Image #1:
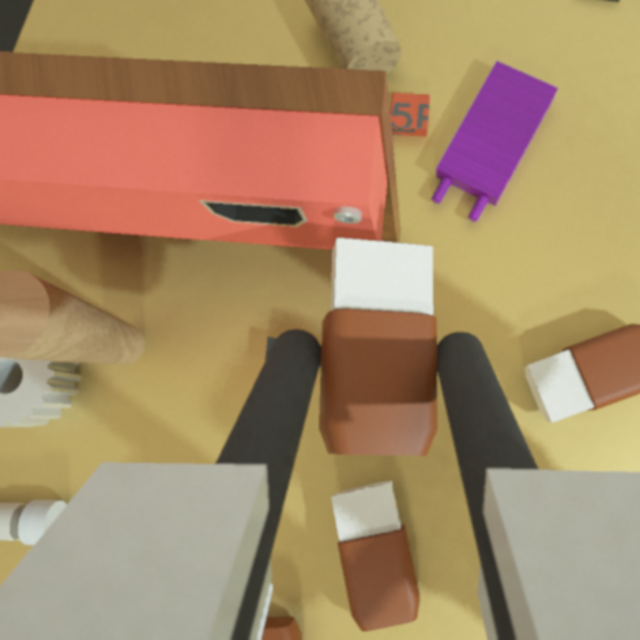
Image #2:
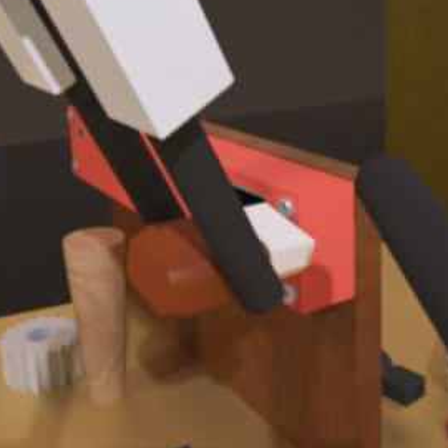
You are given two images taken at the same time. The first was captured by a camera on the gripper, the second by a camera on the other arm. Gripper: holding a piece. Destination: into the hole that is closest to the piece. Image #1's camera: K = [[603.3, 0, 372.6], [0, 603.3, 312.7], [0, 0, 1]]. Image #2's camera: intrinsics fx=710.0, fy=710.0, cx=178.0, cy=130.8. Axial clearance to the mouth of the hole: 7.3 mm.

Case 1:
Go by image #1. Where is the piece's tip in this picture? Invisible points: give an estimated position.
(379, 250)

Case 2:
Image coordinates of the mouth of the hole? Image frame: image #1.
(257, 214)

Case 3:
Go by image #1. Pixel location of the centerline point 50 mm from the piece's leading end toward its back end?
(376, 453)

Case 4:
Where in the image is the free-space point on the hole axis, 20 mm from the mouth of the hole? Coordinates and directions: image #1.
(247, 289)

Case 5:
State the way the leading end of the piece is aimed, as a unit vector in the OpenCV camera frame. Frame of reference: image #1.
[0.02, -0.97, 0.23]

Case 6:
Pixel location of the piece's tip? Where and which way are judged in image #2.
(285, 239)

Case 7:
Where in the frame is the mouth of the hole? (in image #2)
(247, 209)

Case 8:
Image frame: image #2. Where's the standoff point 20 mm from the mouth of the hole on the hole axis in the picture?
(198, 221)

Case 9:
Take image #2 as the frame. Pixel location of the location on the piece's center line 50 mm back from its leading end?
(147, 275)

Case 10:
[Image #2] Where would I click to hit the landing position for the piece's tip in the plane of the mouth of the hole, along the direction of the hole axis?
(304, 234)

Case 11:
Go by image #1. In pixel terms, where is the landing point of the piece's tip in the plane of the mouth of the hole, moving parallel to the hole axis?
(382, 223)

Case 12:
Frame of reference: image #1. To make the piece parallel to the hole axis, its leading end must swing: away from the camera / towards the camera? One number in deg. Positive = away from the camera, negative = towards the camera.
-4

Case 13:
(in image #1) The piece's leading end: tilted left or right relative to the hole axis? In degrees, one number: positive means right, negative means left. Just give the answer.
-4

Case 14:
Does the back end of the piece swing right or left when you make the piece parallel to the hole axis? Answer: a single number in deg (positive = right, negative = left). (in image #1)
-4

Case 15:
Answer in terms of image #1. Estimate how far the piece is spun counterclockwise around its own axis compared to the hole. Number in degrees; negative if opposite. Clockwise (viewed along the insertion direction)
-16

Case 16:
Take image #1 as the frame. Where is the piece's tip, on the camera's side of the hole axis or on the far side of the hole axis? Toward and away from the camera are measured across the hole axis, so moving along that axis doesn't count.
camera's side

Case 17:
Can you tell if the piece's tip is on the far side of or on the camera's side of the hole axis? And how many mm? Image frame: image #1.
camera's side, 7.0 mm

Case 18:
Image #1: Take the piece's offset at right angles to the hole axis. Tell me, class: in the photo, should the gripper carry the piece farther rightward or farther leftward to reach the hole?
It should carry it farther leftward.

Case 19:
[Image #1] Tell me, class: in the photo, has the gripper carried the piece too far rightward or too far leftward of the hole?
It has carried it too far rightward.

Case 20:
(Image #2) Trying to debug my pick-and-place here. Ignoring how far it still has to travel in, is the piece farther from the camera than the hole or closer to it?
Closer
